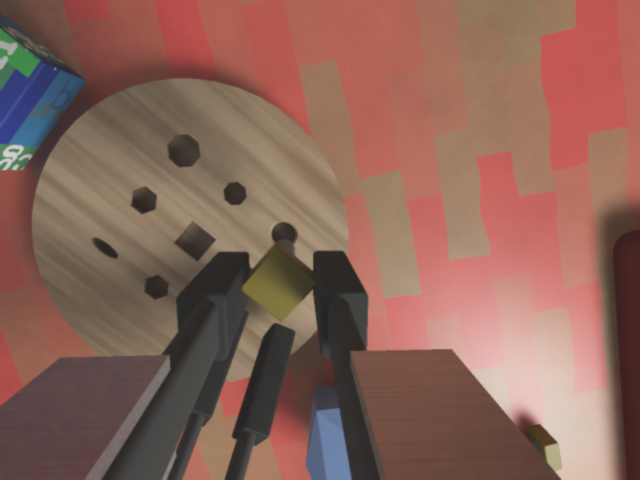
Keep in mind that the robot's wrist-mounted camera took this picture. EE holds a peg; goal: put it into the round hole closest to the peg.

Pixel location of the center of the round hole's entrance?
(283, 234)
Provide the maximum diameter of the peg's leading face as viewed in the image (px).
22
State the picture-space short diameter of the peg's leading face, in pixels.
21
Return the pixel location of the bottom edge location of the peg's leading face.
(284, 260)
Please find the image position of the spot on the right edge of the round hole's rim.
(295, 234)
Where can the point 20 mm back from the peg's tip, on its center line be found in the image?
(282, 262)
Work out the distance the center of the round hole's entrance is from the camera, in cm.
17.9 cm
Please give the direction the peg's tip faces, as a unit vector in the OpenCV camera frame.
[-0.05, -0.18, 0.98]
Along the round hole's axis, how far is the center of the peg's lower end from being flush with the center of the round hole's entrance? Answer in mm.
Can't tell exactly from nearly end-on: roughly 22 to 41 mm. A look from the side would settle it.
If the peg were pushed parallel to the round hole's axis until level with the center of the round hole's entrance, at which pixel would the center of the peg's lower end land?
(286, 238)
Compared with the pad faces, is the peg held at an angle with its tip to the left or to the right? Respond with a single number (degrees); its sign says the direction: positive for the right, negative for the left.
0.0
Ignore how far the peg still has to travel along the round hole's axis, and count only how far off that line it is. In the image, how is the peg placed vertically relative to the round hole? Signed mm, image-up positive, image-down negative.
-1.9 mm
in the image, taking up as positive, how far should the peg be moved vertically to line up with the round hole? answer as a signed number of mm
+1.9 mm
